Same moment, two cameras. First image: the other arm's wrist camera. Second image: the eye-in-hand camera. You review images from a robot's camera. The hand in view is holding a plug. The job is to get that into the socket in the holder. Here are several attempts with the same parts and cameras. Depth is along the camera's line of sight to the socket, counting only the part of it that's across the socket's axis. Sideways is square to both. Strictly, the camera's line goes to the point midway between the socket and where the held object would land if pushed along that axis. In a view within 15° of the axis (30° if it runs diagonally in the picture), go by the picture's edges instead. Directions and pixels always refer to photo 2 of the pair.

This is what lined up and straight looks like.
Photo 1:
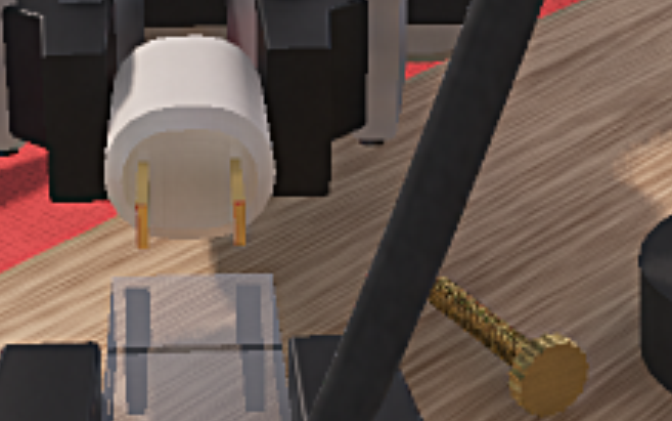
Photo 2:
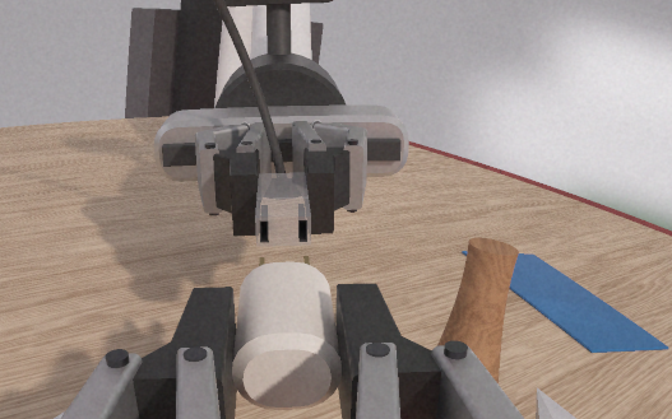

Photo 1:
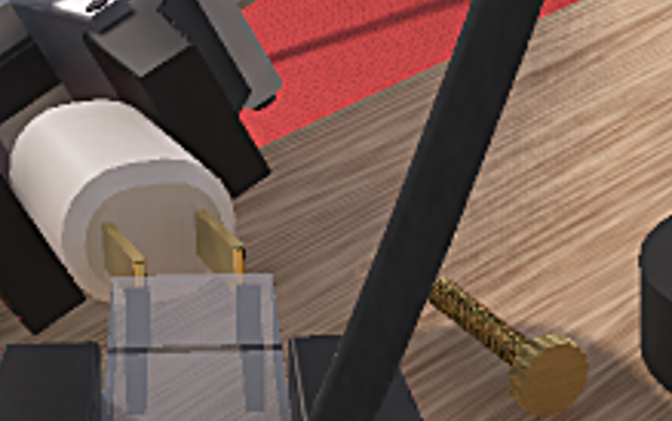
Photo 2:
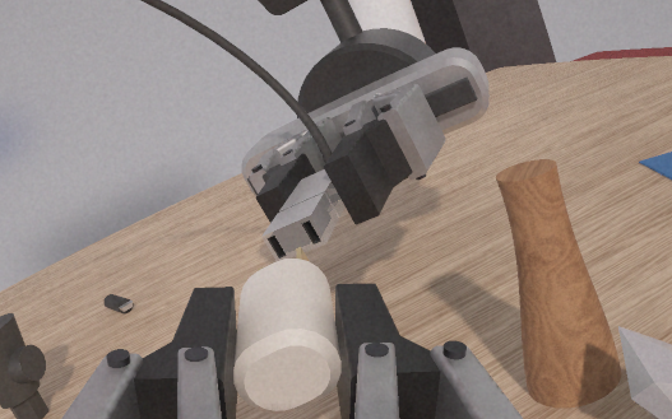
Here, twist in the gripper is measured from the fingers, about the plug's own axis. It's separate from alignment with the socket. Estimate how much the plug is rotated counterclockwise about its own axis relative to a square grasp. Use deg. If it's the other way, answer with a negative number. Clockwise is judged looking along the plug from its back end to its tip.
27.9
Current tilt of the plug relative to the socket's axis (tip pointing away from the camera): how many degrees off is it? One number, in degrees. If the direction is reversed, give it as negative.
11.3
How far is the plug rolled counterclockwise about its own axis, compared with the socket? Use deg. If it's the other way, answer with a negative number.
-0.9
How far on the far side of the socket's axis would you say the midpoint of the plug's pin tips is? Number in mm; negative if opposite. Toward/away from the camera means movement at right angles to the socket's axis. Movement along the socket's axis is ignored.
0.8

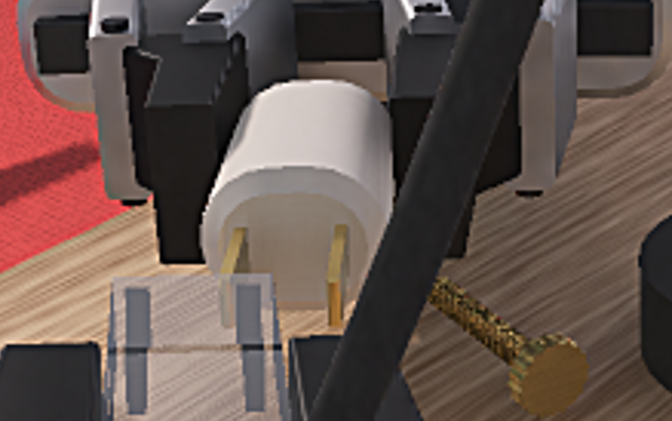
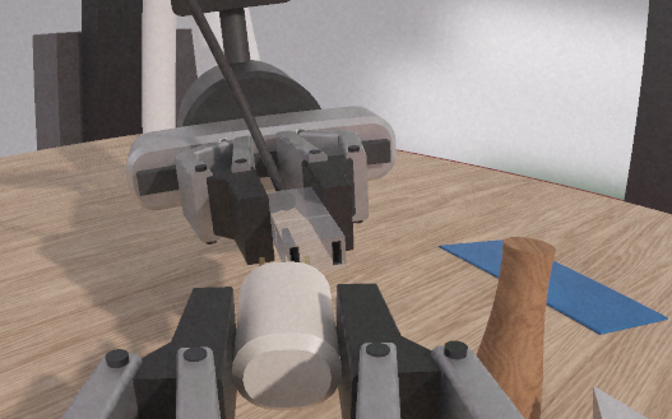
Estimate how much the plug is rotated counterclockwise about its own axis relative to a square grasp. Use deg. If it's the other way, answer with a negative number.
0.0
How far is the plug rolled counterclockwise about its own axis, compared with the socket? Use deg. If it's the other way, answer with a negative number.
-3.7

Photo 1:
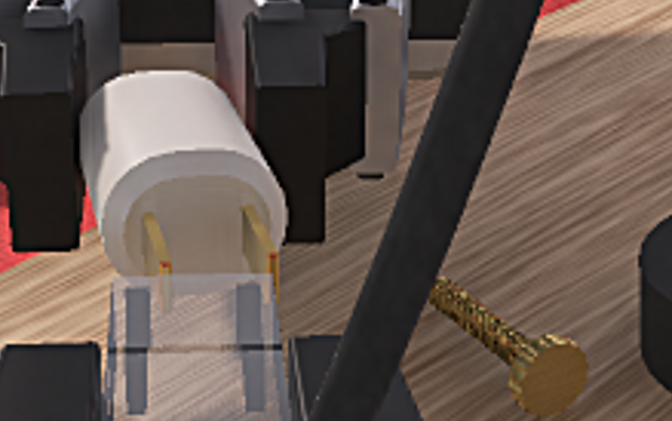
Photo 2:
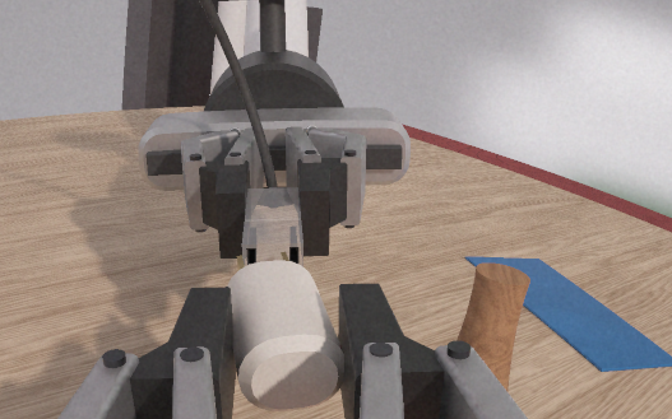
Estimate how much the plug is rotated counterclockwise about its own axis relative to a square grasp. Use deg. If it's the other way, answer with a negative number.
0.0
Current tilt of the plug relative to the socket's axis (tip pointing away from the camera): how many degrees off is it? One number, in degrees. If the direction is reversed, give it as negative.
0.0
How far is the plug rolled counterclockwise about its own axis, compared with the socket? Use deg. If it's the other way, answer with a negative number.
0.0
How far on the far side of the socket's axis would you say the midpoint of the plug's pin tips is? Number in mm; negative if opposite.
-1.3

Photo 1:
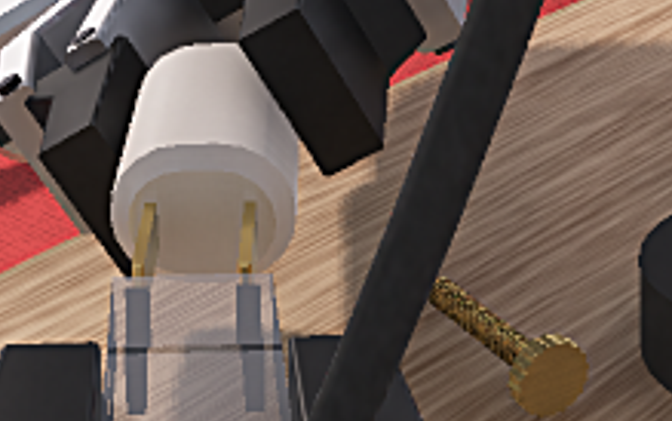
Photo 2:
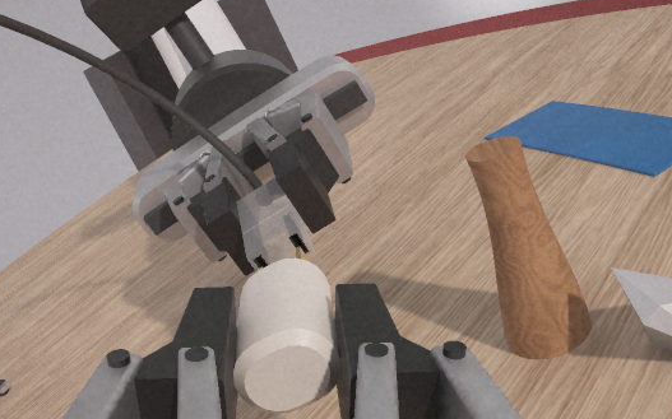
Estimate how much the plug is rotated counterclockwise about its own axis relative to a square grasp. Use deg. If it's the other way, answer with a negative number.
29.4
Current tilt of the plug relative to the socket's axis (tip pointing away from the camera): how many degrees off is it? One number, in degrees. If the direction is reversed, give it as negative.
2.8
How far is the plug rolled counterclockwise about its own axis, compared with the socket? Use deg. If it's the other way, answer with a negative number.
-1.4
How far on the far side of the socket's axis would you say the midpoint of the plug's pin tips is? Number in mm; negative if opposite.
-0.2
